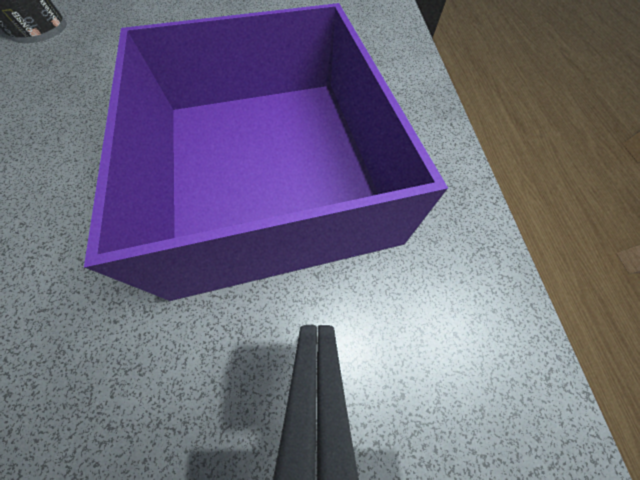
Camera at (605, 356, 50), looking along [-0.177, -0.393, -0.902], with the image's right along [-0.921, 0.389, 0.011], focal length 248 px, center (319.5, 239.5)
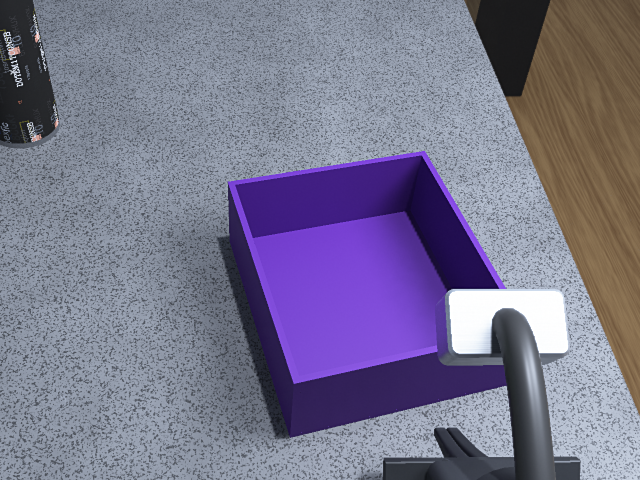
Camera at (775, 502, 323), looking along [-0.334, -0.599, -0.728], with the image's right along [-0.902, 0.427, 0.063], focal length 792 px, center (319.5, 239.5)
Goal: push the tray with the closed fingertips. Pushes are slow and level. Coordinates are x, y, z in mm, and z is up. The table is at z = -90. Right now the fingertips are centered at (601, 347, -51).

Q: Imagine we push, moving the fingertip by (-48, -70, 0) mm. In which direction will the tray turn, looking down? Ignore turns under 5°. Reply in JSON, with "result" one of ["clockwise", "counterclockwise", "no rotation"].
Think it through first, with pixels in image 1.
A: The push goes from (317, 329) to (349, 163).
In image 1, it goes mostly up.
The center of mass is at (266, 147). Projected to the push's height, it's at (260, 122).
The push's line passes right of the center of mass.
Pushing up, right of the center of mass, turns it counterclockwise.
Answer: {"result": "counterclockwise"}

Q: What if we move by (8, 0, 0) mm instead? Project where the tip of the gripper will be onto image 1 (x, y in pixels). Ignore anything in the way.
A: (298, 337)

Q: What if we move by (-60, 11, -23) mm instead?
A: (437, 307)
